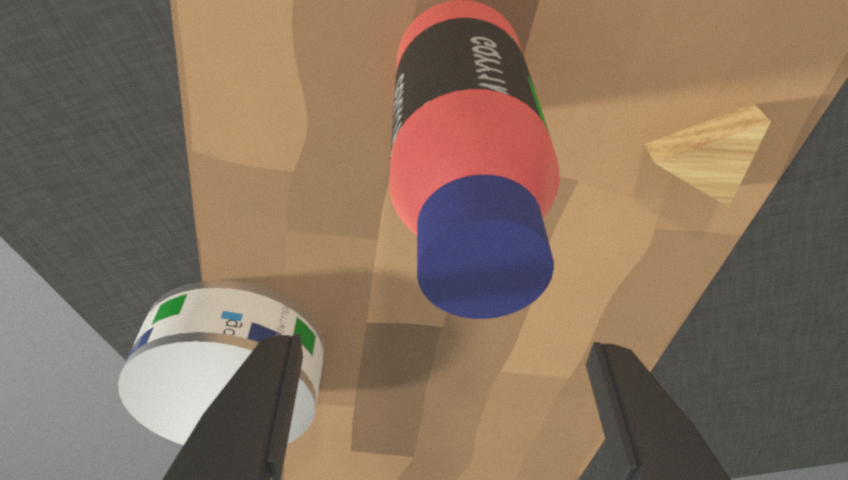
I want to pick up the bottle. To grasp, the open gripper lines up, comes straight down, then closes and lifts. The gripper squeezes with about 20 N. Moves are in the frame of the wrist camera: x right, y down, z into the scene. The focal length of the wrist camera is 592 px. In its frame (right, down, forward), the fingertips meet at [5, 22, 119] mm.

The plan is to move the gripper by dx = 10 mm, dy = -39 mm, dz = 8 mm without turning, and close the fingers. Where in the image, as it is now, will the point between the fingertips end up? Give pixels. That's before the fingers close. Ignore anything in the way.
[492, 162]

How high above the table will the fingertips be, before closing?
81 mm

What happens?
It slips out as the fingers close.

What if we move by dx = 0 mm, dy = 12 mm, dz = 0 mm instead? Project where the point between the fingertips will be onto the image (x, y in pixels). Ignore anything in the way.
[446, 410]

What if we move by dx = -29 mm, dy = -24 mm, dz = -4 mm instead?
[301, 228]

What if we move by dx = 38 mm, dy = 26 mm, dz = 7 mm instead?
[622, 466]

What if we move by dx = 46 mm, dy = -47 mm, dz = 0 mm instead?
[675, 117]
